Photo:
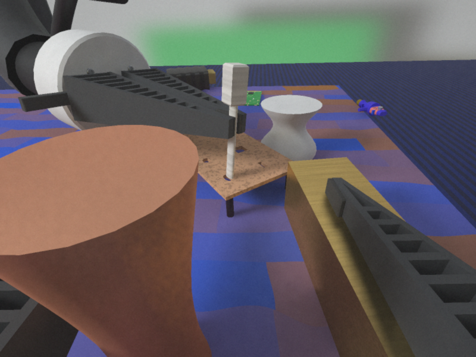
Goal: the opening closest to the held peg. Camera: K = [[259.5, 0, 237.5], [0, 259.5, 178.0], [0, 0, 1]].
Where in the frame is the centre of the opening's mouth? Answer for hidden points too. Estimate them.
(227, 177)

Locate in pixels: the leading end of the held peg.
(229, 176)

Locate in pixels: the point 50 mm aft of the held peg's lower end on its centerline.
(233, 100)

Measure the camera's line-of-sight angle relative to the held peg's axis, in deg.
60°

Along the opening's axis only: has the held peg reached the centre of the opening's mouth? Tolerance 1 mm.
Yes

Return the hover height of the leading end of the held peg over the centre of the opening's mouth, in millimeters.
0.5 mm

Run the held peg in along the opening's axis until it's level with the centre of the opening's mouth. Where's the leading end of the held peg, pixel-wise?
(229, 177)

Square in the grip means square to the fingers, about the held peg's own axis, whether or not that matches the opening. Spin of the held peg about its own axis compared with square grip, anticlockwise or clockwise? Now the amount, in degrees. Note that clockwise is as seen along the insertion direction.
Hard to tell from this view: somewhere between 50° clockwise and 11° clockwise. A closer look or another angle would help.

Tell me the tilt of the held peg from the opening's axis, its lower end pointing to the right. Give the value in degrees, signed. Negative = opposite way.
-6

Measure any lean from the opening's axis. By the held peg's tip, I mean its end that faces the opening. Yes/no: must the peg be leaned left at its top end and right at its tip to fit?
yes

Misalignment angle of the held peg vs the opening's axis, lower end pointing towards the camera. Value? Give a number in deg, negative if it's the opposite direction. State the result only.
+3

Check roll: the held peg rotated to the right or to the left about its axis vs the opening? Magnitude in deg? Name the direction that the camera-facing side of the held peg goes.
Can't tell exactly from this view: probably between 34° left and 5° right. A closer look or another angle would help.
